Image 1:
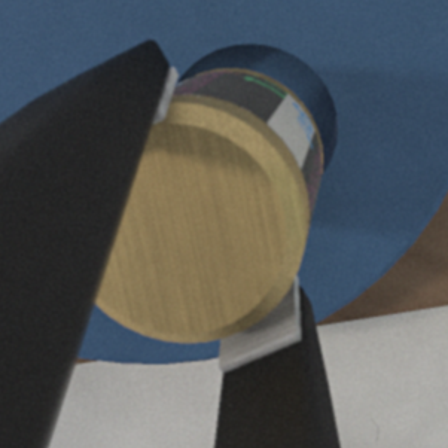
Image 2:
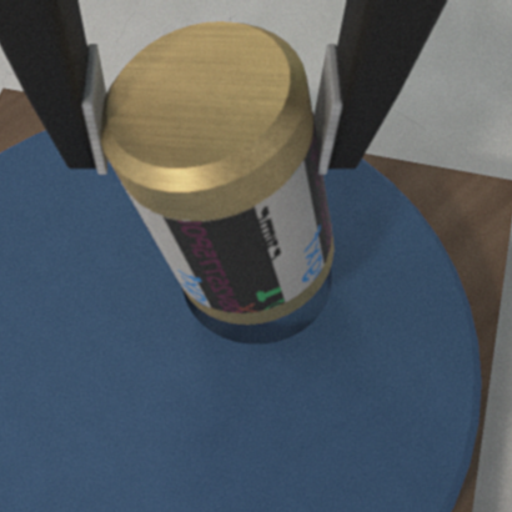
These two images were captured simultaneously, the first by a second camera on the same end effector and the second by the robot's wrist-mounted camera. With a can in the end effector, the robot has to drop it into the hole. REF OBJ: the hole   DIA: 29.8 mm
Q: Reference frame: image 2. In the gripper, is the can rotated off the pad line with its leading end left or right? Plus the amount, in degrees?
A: right, 14 degrees
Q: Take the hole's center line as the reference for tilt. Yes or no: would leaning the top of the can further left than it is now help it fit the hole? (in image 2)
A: no
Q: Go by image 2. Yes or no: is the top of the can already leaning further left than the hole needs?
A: yes
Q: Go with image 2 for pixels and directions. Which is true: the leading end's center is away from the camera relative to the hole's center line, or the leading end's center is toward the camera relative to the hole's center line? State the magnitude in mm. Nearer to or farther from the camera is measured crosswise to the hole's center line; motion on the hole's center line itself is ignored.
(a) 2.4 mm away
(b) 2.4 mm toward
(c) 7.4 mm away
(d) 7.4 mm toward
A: b
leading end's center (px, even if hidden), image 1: (234, 156)
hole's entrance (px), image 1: (251, 129)
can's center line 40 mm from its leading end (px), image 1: (181, 225)
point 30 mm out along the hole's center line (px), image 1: (239, 199)
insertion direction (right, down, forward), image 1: [-0.01, -0.39, 0.92]
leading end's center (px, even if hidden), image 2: (256, 258)
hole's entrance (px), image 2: (256, 275)
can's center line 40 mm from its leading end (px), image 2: (200, 104)
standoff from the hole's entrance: 10.5 mm
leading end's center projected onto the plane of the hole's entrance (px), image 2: (256, 286)
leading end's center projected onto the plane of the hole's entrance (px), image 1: (239, 134)
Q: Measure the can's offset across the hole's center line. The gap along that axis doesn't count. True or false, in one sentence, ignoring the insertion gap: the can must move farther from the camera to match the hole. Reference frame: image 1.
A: False, it must not move farther from the camera.
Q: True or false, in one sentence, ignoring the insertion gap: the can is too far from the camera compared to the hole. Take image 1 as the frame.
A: True, it is too far from the camera.
